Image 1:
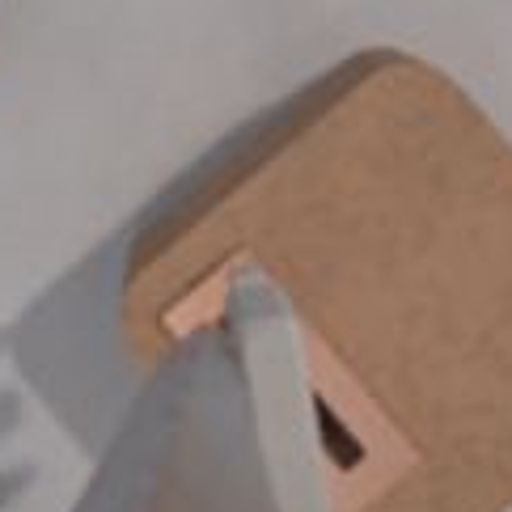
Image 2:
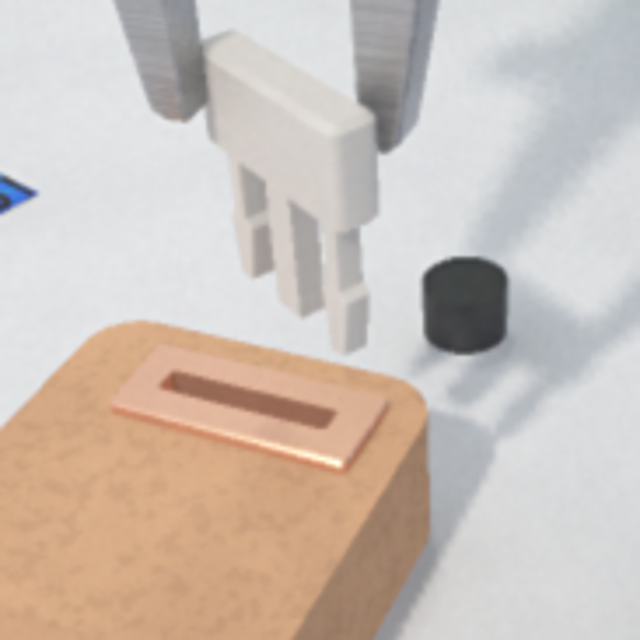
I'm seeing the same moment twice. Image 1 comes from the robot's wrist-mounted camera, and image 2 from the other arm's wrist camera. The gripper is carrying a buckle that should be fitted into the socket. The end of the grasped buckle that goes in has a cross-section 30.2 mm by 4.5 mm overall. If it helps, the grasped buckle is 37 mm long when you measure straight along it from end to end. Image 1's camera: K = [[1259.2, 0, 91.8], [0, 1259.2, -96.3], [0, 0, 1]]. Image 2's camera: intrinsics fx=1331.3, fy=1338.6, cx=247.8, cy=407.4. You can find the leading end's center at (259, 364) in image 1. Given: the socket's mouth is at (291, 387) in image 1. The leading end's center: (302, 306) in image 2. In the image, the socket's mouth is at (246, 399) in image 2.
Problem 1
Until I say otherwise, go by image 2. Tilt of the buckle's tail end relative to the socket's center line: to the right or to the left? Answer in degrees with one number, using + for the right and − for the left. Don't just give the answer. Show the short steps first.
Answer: Leading end at (302, 306)
30 mm back along its center line: (284, 121)
If it were straight, that would be at (284, 119)
The difference has a component of 1.0 px to the left
At about 7.57 px/mm, that's 1.0 / 7.57 = 0.1 mm
Its tail end leans asin(0.1 / 30) = 0° that way
Answer: 0
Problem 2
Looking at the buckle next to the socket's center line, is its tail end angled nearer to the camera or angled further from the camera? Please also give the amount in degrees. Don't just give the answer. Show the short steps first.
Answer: If it were straight, the buckle would be seen about 55° from end-on
It's seen about 54° from end-on
Its tail end leans 55 - 54 = 1° nearer to the camera, so its leading end points further from the camera
Answer: nearer, 1 deg
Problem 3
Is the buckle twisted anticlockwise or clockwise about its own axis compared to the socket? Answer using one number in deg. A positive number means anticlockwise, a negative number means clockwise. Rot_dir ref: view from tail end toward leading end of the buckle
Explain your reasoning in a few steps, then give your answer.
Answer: Across its leading end, its midline runs from (289, 312) to (315, 300)
Matched to the socket, that would run from (295, 315) to (308, 298)
So it's rolled about 31° clockwise
Answer: -31
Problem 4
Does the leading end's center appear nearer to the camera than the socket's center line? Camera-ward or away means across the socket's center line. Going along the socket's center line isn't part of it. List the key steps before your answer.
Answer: Image 2: leading end at (302, 306), socket at (246, 399)
Image 1: leading end at (259, 364), socket at (291, 387)
Let g be the gap along the axis, d the offset away from image 2's camera, and s the offset to the right in image 2
s ≈ 10.2 mm
In image 2 it looks 12.3 mm out along the axis: 0.78 g + 0.62 d - 0.02 s = 12.3
In image 1 it looks -3.2 mm across the axis (right is positive): -0.58 d - 0.81 s = -3.2
Solving: g = 23.0 mm, d = -8.7 mm
Answer: yes
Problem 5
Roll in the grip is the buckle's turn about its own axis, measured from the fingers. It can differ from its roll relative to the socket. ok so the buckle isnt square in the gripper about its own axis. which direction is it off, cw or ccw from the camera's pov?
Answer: cw
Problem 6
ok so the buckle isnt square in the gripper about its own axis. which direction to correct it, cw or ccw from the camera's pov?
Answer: ccw
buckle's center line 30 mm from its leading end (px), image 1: (284, 452)
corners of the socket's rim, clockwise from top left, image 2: (172, 369), (339, 410), (325, 431), (156, 388)
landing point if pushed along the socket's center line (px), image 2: (313, 426)
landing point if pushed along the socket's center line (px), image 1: (246, 313)
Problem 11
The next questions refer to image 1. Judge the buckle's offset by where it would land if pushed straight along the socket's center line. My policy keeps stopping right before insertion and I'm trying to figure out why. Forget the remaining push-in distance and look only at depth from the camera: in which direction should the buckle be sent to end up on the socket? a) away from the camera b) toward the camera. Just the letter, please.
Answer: a
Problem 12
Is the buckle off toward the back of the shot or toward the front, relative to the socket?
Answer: Toward the front
